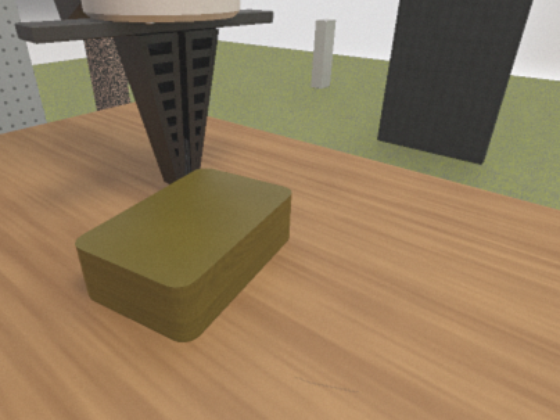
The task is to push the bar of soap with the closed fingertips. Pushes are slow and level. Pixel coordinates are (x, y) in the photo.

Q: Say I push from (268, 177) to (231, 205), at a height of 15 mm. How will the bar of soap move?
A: It slides along with almost no turn.

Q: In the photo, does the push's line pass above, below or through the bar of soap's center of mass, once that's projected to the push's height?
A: Through it

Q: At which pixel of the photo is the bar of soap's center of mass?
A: (197, 238)

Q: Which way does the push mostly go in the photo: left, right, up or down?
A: left
